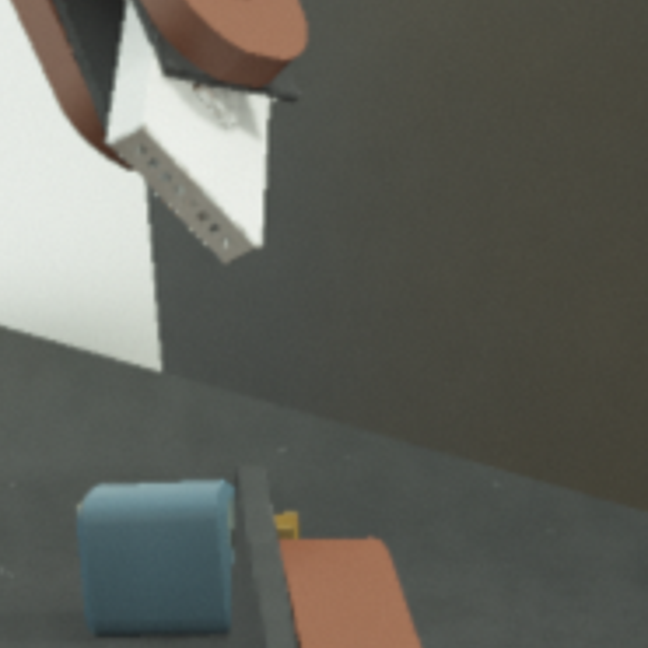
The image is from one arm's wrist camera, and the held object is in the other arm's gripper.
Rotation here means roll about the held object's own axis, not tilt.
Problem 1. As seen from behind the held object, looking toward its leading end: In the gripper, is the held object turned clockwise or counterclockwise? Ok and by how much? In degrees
15.2° counterclockwise
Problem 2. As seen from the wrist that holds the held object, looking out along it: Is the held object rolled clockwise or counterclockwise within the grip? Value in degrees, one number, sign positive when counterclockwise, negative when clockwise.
15.2
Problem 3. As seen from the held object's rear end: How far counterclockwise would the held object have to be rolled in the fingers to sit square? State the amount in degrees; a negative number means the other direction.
-15.2
